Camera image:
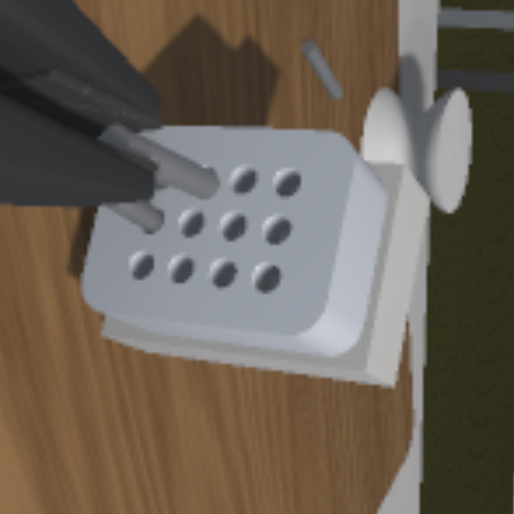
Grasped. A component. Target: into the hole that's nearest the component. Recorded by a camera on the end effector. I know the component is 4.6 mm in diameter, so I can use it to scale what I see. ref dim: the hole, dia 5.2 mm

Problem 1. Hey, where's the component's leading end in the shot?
(206, 185)

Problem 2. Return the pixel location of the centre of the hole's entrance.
(276, 229)

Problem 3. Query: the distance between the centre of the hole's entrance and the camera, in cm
17.8 cm

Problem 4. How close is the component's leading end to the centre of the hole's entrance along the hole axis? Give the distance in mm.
31.2 mm

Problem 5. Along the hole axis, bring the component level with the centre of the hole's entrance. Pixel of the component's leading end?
(282, 241)

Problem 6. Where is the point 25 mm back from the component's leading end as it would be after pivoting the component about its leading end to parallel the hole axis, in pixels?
(123, 123)

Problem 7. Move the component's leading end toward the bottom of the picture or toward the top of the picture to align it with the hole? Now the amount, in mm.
up, 2.5 mm

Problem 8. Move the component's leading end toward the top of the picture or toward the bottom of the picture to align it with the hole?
up

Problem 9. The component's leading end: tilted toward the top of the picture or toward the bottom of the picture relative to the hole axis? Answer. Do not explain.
up

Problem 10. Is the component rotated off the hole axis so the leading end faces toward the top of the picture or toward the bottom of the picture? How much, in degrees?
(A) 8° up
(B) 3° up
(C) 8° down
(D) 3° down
A

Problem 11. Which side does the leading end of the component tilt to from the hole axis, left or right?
left

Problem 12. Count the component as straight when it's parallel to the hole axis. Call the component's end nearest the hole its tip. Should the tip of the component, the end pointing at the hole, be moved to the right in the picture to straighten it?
Yes

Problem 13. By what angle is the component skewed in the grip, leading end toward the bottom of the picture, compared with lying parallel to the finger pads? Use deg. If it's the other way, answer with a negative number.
0
